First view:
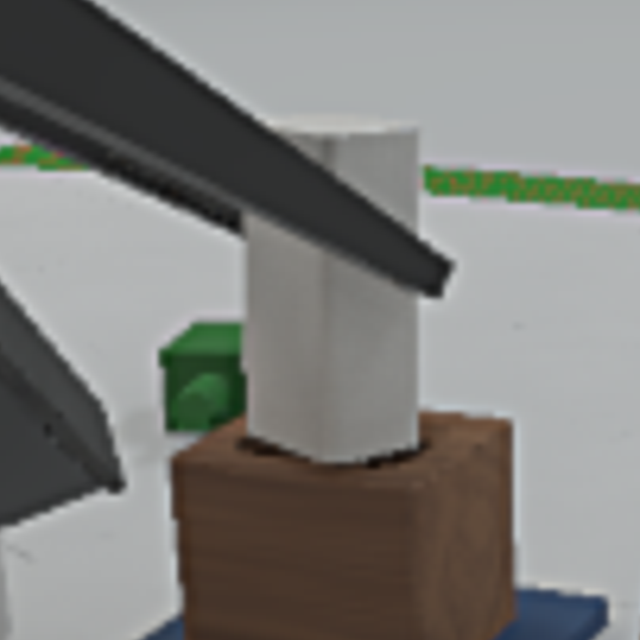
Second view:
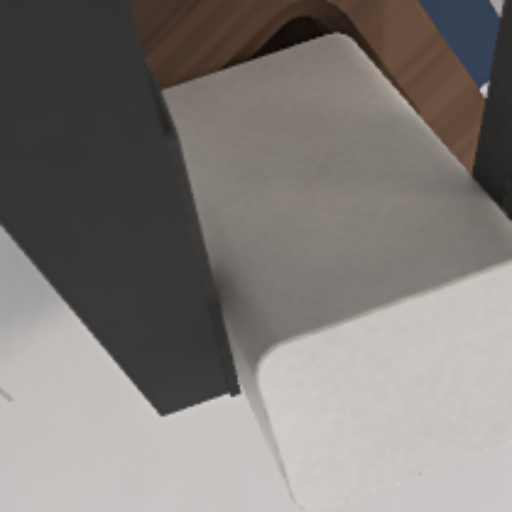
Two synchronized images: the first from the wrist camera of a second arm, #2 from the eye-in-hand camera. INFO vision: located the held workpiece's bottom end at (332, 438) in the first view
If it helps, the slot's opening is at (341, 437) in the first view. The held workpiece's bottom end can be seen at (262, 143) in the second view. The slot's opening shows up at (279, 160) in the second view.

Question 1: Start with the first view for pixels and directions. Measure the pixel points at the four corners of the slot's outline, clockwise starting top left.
(239, 447), (300, 413), (442, 428), (387, 464)

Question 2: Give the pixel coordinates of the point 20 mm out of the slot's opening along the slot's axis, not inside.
(335, 294)

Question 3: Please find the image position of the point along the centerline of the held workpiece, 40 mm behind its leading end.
(329, 141)

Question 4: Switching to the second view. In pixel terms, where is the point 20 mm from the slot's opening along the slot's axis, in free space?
(338, 250)

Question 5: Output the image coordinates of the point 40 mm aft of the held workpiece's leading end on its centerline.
(405, 373)

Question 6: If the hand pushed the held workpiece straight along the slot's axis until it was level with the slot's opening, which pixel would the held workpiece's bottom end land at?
(260, 140)

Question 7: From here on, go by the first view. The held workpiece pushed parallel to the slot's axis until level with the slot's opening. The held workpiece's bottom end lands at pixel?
(332, 443)

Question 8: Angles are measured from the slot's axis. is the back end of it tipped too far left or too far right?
right

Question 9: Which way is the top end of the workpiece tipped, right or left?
It's tipped right.

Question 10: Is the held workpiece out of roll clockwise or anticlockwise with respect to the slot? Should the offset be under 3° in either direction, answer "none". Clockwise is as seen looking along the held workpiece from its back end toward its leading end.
Clockwise

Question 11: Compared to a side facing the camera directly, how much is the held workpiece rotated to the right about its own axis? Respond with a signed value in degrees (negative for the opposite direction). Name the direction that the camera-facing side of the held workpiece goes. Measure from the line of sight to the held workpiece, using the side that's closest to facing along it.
34

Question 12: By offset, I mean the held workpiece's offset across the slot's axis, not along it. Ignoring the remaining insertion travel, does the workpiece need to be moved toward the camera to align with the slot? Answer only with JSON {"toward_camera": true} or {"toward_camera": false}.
{"toward_camera": false}

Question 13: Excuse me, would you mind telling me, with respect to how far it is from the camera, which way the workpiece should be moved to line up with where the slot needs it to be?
Farther from the camera

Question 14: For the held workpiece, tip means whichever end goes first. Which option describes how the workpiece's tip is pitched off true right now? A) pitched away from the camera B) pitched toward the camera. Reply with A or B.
B

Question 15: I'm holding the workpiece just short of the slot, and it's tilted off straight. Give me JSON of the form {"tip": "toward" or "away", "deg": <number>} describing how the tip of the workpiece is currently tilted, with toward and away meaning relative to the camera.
{"tip": "toward", "deg": 2}

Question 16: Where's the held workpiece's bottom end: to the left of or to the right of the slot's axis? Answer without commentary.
Left

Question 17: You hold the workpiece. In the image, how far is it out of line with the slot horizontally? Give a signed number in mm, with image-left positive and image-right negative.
+1 mm

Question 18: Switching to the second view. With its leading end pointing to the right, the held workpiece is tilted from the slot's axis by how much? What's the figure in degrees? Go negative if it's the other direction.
-1
